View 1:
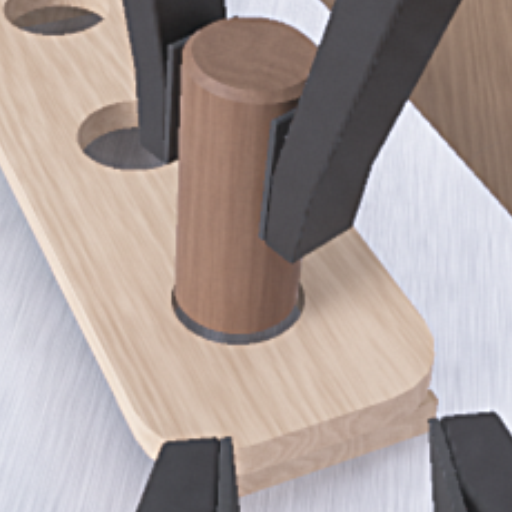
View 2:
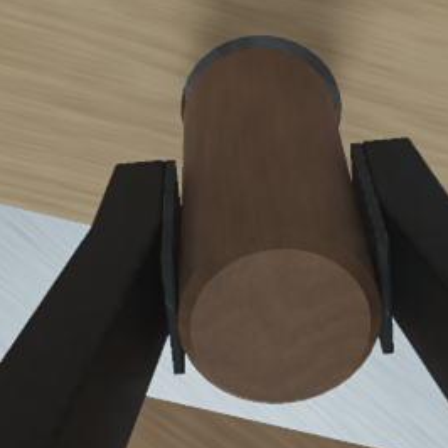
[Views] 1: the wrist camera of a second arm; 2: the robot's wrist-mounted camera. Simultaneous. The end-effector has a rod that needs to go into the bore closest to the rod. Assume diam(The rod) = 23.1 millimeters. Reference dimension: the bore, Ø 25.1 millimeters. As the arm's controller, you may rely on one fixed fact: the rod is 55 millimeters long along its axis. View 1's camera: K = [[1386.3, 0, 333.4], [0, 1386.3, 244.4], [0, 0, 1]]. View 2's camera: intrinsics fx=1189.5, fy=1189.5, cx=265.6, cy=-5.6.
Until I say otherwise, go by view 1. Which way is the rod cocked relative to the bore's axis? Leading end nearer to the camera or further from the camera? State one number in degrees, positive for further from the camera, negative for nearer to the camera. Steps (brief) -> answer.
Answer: If it were straight, the rod would be seen about 47° from end-on
It's seen about 44° from end-on
Its rear end leans 47 - 44 = 3° nearer to the camera, so its leading end points further from the camera
=> 3

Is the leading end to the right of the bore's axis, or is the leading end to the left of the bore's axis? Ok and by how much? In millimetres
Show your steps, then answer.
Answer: Leading end at (236, 293), bore at (238, 297)
Gap along the axis ≈ 0.8 mm
Pushed straight in, it lands at (236, 296)
Its miss has a component of 2.3 px to the left
Scale that way ≈ 5.35 px/mm
Offset = 2.3 / 5.35 = 0.4 mm
=> left, 0.4 mm
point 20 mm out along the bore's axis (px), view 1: (239, 215)
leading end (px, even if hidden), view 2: (258, 113)
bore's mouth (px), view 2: (261, 109)
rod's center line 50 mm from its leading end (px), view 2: (278, 300)
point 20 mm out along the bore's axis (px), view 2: (258, 172)
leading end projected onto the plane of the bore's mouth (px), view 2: (258, 110)

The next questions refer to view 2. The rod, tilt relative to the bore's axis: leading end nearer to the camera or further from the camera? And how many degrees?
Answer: further, 1°

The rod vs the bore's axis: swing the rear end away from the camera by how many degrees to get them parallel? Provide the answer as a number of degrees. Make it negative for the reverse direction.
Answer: 1
